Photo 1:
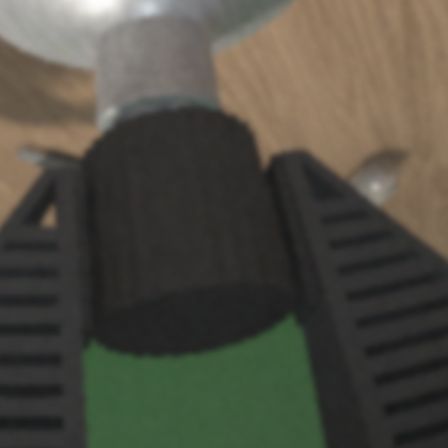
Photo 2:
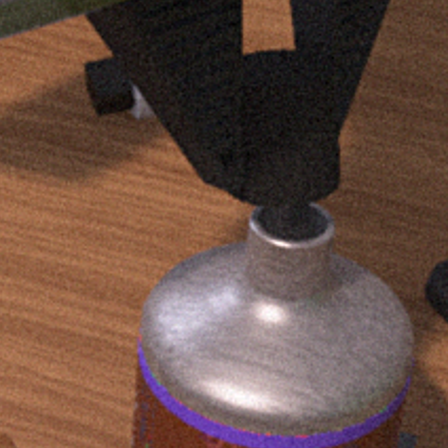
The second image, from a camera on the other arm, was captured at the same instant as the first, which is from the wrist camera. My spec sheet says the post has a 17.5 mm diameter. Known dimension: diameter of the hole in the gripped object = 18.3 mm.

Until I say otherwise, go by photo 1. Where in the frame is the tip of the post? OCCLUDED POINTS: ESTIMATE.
(160, 123)

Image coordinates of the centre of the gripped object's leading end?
(169, 158)

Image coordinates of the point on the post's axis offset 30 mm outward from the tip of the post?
(180, 326)

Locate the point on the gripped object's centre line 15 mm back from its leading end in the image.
(184, 254)

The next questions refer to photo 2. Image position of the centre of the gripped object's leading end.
(282, 183)

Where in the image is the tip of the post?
(293, 220)

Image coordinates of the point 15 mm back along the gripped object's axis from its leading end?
(279, 113)

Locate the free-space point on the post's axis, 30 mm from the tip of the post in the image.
(309, 91)

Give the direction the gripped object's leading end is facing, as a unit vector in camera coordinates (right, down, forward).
[0.03, 0.95, 0.30]

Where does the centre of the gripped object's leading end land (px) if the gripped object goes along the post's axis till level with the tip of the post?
(279, 212)

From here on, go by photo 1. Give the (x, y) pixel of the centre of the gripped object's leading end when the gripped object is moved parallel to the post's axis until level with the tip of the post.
(164, 112)

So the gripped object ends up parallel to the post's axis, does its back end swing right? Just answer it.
no

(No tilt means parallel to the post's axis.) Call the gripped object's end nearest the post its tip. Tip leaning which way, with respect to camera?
Away from the camera.

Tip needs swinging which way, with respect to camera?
Toward the camera.

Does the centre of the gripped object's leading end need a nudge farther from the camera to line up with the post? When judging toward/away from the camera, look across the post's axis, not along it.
yes

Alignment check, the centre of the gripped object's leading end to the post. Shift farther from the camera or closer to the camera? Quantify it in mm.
4 mm farther

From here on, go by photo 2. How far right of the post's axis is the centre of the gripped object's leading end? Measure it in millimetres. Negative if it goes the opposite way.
-3

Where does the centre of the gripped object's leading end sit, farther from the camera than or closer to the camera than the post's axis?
farther
